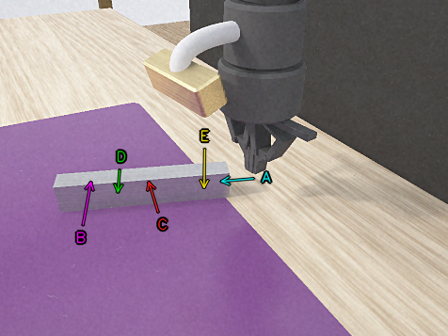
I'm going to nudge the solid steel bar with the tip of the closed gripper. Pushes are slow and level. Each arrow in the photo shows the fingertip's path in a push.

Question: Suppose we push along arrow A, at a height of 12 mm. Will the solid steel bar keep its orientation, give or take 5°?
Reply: Yes

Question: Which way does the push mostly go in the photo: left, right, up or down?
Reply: left

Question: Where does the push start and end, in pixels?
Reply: From (253, 178) to (221, 181)
